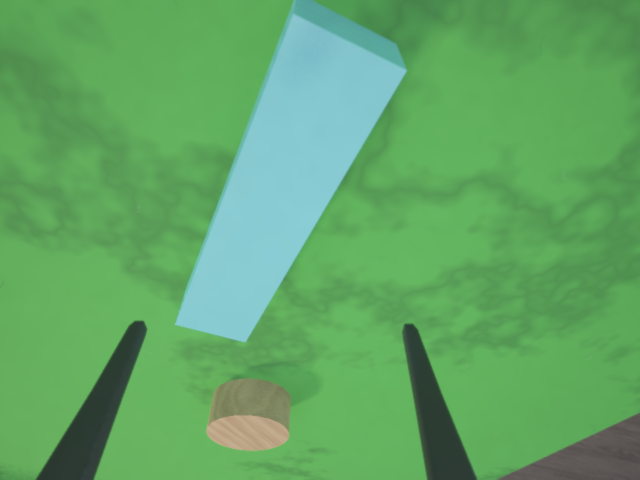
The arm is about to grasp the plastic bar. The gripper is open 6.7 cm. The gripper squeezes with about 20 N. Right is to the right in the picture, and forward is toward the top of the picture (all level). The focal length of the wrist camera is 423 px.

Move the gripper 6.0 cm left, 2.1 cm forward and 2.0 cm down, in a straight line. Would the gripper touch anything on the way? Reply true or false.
false

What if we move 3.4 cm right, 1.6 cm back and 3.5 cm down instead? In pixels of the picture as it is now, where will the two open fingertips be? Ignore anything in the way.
(288, 271) and (480, 273)

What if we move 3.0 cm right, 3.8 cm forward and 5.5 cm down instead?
(267, 93) and (493, 97)

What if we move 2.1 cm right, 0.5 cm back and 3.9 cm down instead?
(246, 238) and (444, 241)

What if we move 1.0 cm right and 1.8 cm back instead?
(197, 361) and (429, 364)
